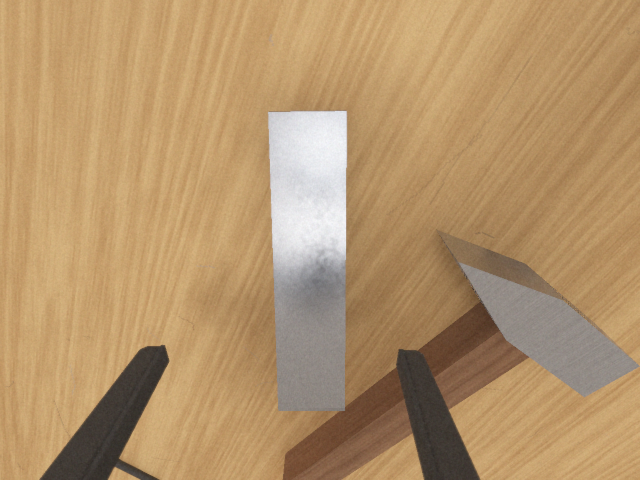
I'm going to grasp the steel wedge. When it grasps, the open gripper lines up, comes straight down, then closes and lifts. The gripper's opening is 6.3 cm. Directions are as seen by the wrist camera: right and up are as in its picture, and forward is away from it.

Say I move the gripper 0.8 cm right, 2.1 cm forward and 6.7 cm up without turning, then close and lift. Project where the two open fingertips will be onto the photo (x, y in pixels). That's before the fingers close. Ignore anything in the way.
[221, 132] and [407, 135]

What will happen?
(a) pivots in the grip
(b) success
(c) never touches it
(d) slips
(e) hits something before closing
c

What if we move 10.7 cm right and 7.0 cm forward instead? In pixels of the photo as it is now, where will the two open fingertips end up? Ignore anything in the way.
[453, 303] and [581, 305]

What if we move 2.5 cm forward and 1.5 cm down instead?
[201, 370] and [380, 373]

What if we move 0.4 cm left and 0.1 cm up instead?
[153, 350] and [382, 353]

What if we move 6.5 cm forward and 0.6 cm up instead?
[231, 291] and [364, 293]

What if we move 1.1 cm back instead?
[146, 368] and [407, 372]
